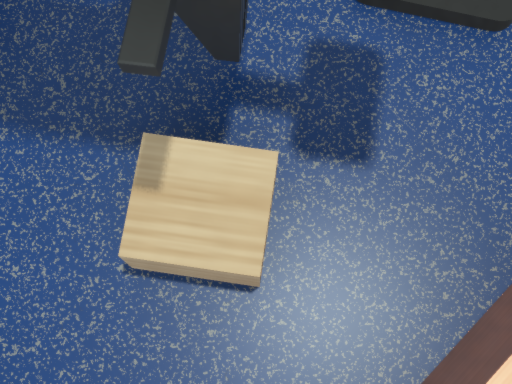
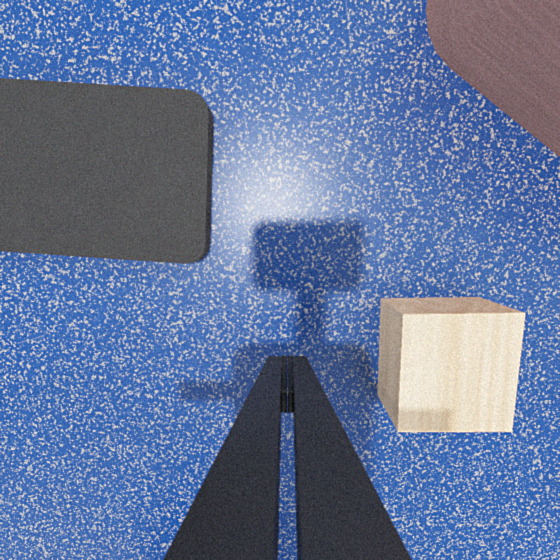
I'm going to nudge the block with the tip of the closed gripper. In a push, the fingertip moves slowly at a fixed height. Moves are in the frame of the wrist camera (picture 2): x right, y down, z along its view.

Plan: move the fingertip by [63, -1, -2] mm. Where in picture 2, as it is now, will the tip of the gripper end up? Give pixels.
[437, 362]

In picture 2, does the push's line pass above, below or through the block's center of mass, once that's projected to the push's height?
Through it

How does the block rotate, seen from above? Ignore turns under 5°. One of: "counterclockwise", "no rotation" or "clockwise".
no rotation

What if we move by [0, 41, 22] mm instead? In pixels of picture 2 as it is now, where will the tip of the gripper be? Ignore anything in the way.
[286, 434]

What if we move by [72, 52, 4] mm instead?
[450, 479]
